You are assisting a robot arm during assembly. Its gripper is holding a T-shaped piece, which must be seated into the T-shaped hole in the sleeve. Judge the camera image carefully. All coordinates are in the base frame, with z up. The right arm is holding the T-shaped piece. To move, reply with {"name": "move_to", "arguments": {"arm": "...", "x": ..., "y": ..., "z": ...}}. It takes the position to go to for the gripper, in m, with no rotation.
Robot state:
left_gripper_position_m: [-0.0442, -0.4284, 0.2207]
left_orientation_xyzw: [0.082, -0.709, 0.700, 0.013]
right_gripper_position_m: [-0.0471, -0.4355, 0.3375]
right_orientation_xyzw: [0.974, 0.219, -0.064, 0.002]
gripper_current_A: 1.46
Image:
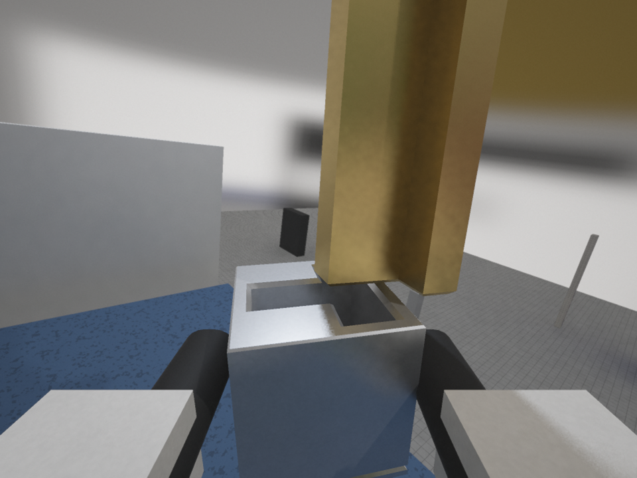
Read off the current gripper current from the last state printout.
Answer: 1.46 A

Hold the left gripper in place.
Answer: {"name": "move_to", "arguments": {"arm": "left", "x": -0.0442, "y": -0.4284, "z": 0.2207}}
